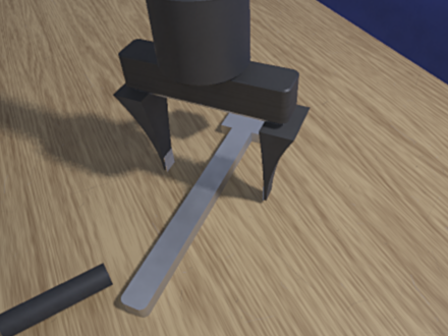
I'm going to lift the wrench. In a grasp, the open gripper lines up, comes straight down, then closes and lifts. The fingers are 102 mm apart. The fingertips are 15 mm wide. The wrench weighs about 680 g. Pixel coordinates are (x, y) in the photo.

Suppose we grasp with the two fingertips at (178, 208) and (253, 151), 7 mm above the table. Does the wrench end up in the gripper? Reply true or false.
false
